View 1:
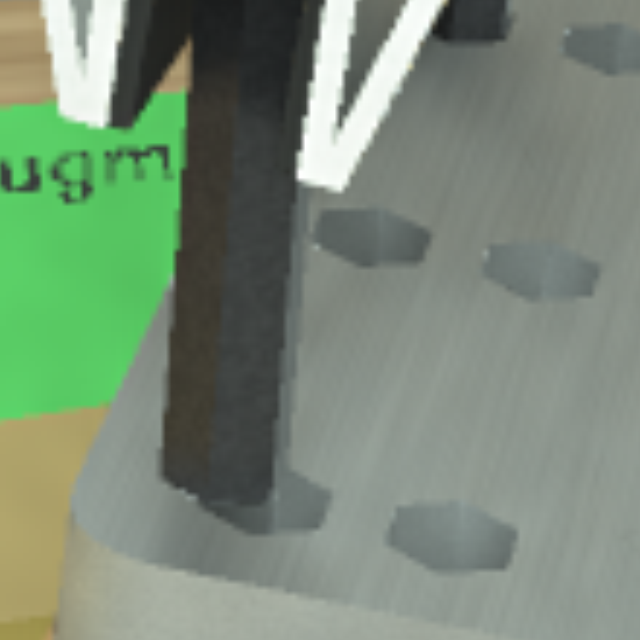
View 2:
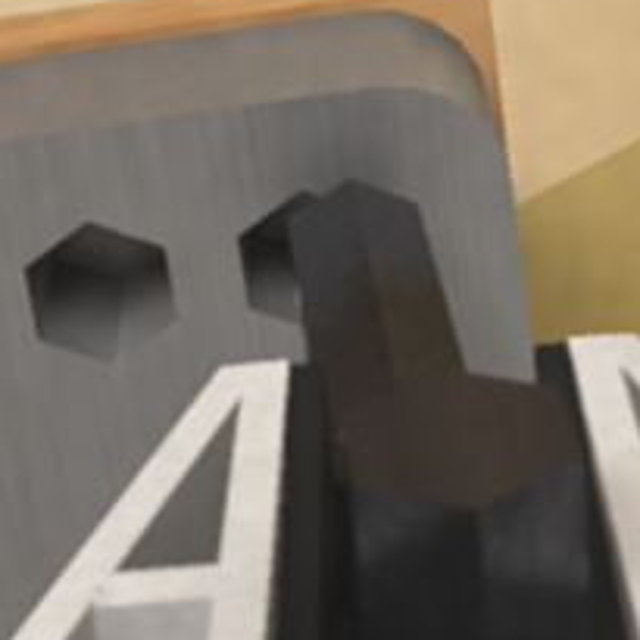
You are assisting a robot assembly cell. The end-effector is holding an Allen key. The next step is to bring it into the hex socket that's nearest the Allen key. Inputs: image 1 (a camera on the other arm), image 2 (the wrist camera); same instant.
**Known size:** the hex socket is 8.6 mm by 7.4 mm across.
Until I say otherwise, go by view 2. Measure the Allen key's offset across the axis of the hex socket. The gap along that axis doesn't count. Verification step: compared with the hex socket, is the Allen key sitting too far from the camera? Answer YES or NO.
NO
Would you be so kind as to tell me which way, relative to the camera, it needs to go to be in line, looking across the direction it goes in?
Away from the camera
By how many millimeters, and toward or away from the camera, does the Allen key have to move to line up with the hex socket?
2 mm away from the camera.
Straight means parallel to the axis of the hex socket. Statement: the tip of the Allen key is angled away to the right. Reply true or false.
false
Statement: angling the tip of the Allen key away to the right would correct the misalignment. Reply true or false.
true
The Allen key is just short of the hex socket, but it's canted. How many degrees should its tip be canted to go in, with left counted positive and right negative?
-3°
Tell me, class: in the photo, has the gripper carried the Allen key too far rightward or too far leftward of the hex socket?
It has carried it too far rightward.
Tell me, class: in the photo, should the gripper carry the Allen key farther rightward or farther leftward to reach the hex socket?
It should carry it farther leftward.
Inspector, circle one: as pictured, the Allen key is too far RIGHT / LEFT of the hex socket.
Right
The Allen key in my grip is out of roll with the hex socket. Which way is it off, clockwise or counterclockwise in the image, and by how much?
Clockwise, by 3°.
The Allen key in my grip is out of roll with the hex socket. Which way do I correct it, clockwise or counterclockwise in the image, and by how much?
Counterclockwise, by 3°.
